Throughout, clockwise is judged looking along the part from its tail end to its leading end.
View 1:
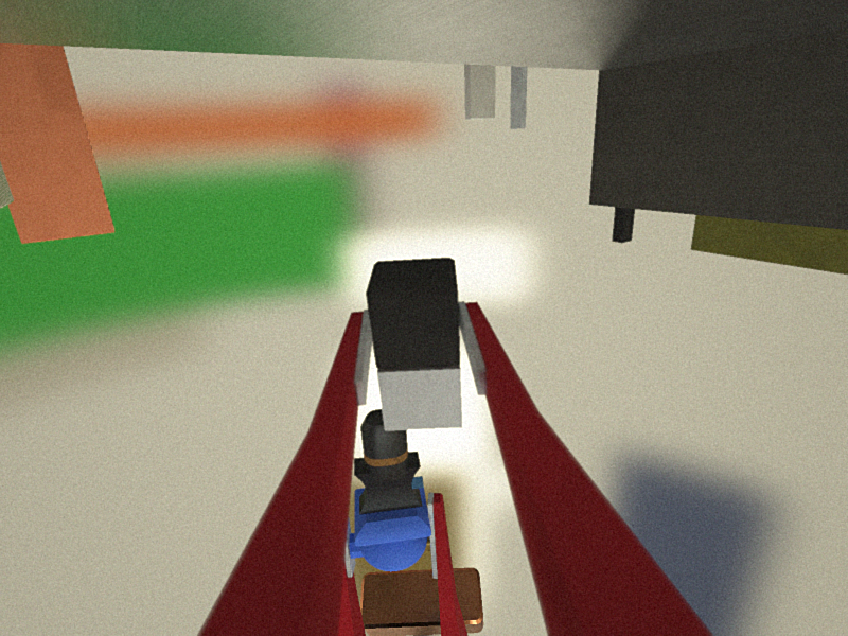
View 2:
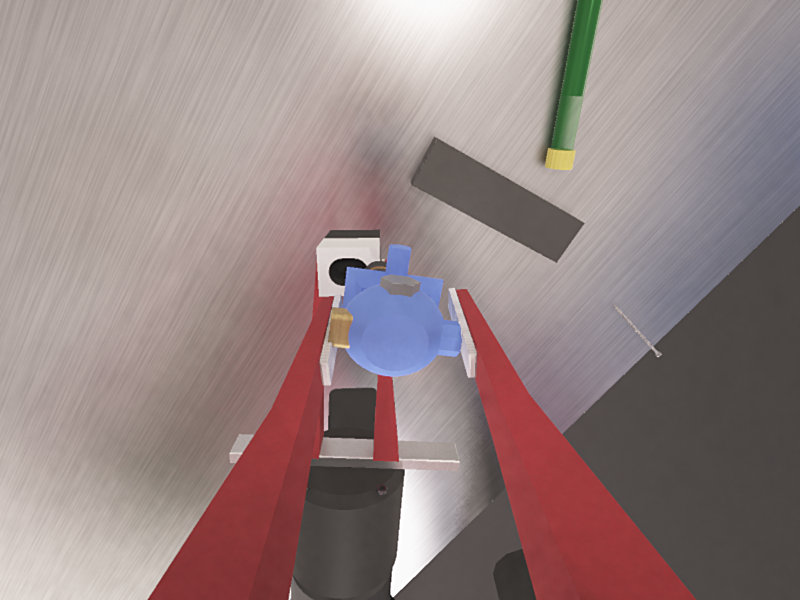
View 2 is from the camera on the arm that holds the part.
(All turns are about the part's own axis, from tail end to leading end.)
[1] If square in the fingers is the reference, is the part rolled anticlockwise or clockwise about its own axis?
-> Clockwise
